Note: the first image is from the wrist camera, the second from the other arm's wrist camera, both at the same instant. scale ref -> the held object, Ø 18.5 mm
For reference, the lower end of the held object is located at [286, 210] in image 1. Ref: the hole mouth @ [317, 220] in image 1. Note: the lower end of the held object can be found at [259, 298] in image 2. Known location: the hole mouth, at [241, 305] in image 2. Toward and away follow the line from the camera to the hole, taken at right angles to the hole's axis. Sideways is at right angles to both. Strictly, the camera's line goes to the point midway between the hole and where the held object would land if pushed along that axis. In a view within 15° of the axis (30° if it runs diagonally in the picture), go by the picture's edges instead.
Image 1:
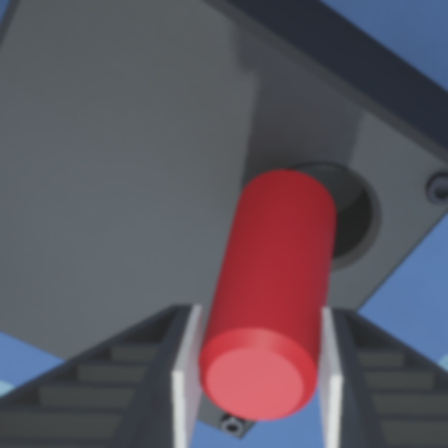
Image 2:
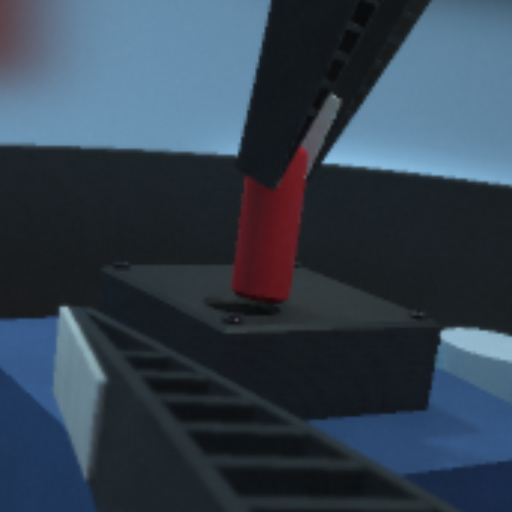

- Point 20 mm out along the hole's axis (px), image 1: [319, 284]
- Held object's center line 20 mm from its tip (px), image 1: [275, 273]

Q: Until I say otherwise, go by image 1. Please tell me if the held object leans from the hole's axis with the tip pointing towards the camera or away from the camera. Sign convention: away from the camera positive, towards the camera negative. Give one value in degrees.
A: +1

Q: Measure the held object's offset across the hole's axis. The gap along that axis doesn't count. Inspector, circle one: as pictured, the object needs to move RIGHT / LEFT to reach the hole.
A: Right

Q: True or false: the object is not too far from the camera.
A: True

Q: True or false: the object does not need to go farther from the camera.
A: False
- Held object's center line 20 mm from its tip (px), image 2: [268, 235]

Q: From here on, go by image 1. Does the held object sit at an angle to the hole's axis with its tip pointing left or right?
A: Right
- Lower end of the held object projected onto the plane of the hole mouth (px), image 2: [258, 304]
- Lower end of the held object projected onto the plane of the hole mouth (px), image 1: [287, 204]
